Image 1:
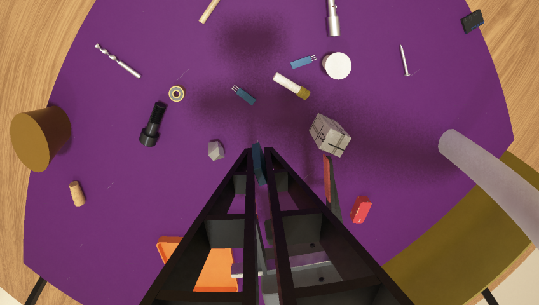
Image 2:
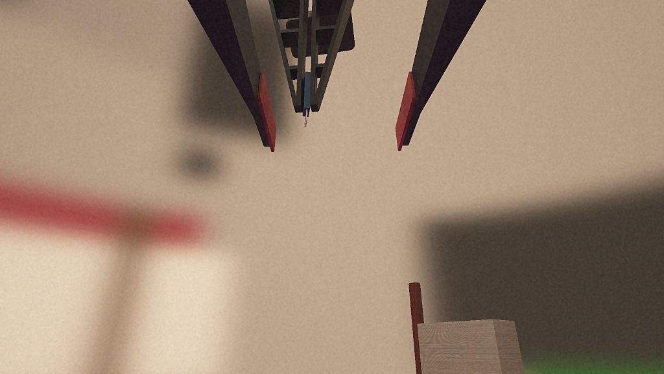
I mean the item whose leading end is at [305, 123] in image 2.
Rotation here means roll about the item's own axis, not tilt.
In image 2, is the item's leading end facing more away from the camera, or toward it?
toward
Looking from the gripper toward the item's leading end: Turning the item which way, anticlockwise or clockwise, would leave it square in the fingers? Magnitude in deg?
16° clockwise
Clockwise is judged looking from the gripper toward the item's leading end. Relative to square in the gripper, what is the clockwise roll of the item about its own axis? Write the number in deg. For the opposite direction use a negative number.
-16
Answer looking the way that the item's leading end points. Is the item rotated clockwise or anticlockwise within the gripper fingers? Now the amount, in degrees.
16° anticlockwise
